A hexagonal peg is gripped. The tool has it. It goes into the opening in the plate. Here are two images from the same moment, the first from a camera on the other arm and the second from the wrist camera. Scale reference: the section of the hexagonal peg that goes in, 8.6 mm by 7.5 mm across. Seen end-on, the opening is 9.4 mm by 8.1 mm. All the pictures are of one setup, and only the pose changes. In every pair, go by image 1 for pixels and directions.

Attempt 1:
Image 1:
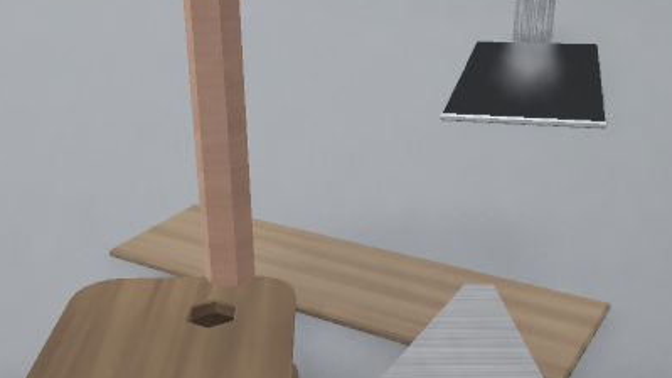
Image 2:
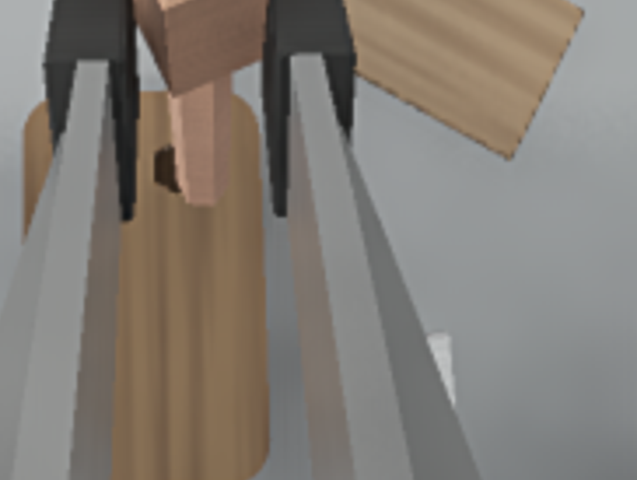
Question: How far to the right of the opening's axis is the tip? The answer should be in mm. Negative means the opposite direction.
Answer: 3.7
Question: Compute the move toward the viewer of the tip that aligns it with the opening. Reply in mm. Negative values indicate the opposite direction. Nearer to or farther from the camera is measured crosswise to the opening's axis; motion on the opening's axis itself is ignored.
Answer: -5.2
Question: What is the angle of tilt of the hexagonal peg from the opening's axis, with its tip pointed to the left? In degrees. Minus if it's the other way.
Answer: 1
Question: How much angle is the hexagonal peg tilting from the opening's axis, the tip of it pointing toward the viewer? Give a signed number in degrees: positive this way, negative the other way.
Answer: 8
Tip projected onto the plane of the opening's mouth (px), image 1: (234, 326)

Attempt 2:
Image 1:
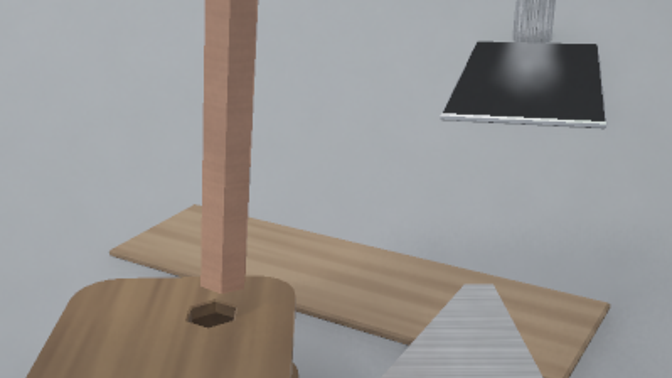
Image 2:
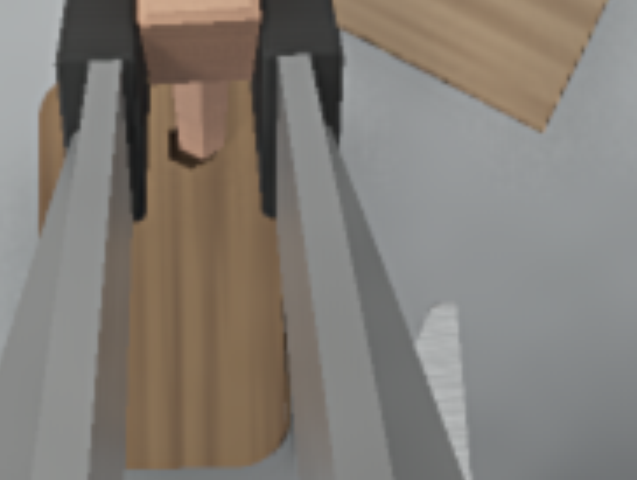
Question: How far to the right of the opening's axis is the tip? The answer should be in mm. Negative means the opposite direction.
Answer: 2.6
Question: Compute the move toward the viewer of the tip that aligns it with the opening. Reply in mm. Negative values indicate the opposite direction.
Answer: -0.5
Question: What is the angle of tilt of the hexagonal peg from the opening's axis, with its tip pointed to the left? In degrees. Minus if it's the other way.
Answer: 6
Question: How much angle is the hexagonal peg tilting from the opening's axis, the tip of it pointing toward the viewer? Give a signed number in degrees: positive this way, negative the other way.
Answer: -2
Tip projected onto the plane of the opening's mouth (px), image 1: (226, 313)

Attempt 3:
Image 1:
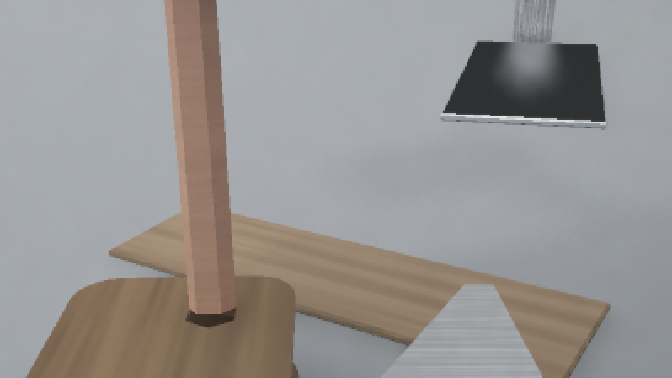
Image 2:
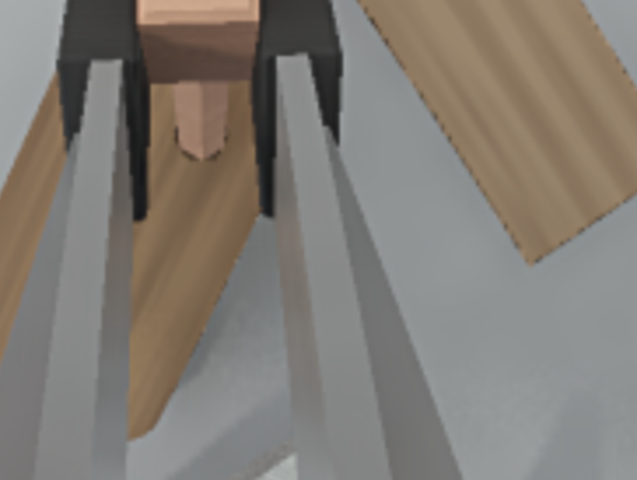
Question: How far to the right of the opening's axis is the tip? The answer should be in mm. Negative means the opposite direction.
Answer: 0.3
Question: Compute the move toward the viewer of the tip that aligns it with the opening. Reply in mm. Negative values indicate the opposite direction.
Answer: 0.0
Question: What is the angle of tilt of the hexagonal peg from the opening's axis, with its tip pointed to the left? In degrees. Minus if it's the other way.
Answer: 1
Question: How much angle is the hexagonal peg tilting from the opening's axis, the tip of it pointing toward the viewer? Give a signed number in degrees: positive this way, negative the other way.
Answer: 14
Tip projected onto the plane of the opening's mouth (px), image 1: (213, 313)

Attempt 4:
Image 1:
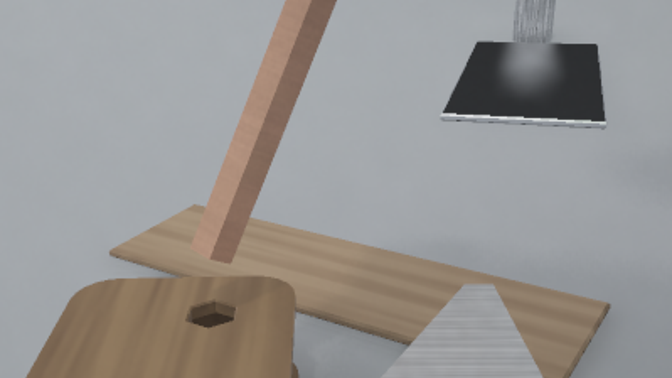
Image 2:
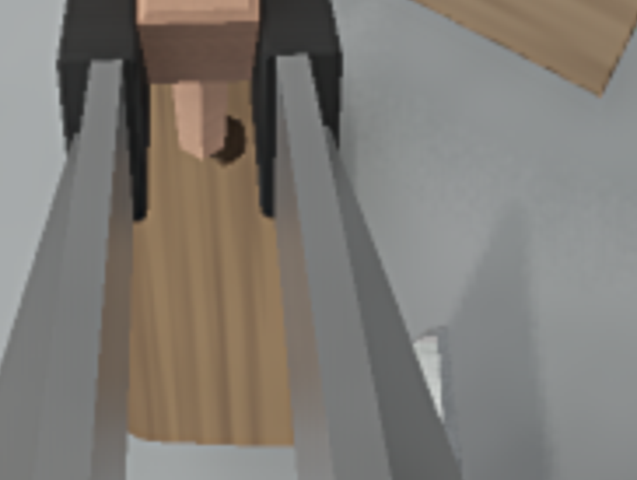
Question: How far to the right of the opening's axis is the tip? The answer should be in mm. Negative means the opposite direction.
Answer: 1.0
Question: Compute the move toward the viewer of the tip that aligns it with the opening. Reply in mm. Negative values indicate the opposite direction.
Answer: 1.2
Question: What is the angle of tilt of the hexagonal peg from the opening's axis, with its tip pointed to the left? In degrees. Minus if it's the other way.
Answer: 26
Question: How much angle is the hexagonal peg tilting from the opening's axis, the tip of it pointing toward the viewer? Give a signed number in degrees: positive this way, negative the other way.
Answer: 9
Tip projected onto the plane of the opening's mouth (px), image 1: (217, 309)

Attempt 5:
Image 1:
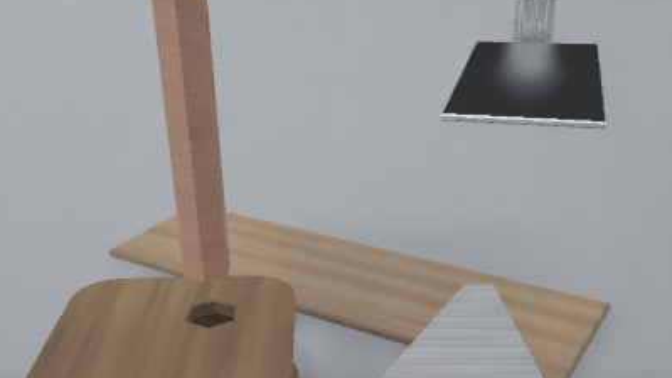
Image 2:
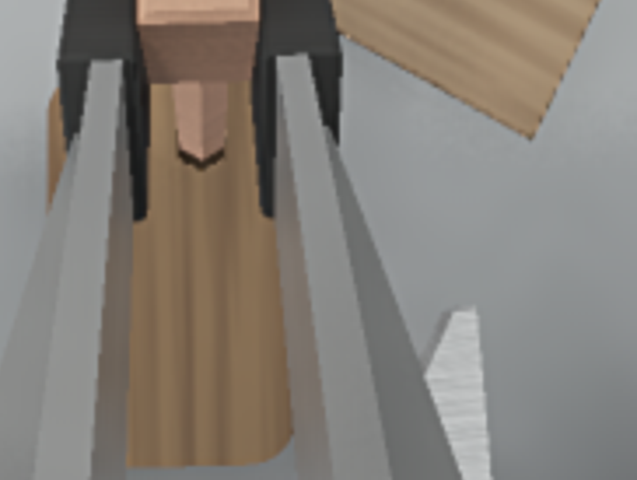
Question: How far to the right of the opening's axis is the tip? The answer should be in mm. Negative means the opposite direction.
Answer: 0.0
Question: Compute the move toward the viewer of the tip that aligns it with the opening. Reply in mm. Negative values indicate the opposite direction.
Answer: 0.0
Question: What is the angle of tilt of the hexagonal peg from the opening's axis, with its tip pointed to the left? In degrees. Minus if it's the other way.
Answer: 0
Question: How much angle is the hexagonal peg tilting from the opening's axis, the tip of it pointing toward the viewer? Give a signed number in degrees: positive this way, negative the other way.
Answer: 0
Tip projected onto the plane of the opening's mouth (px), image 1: (211, 313)
